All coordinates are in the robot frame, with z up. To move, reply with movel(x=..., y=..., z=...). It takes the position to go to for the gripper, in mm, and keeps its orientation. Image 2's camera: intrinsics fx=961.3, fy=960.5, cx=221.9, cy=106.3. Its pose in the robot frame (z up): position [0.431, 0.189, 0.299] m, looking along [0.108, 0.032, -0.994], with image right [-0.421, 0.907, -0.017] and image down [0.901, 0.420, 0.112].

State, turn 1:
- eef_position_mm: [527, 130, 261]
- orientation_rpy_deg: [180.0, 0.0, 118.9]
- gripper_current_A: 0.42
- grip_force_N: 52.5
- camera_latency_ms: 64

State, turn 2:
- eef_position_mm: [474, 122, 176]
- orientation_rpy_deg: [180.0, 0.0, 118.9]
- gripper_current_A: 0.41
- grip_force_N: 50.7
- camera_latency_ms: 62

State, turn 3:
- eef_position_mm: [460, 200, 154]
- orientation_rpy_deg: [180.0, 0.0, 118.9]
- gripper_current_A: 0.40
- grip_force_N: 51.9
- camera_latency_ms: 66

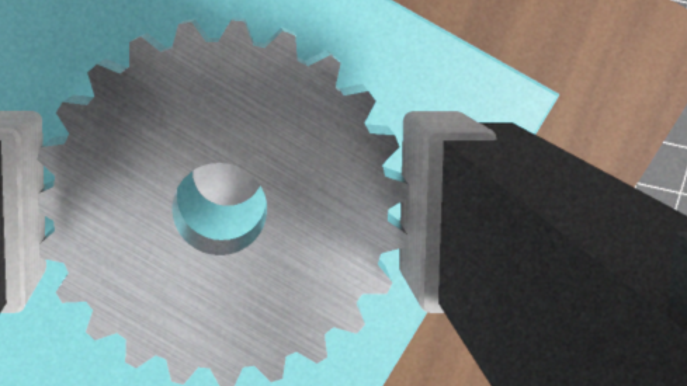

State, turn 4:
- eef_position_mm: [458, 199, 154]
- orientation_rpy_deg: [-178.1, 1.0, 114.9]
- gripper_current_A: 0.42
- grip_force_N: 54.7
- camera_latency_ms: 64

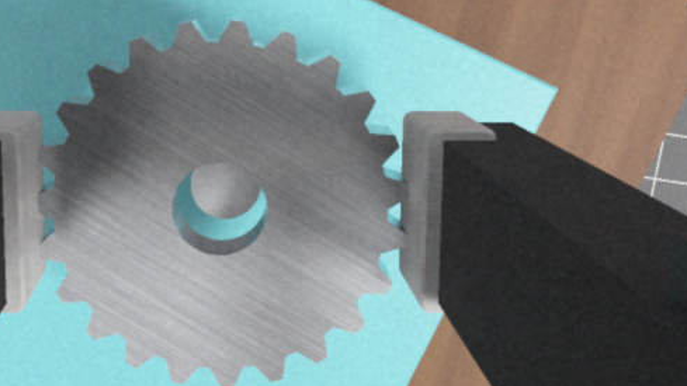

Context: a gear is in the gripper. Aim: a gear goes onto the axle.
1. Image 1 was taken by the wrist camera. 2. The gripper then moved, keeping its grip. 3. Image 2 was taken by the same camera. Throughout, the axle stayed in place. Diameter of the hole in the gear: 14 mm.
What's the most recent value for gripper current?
0.42 A

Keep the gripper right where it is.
movel(x=458, y=199, z=154)
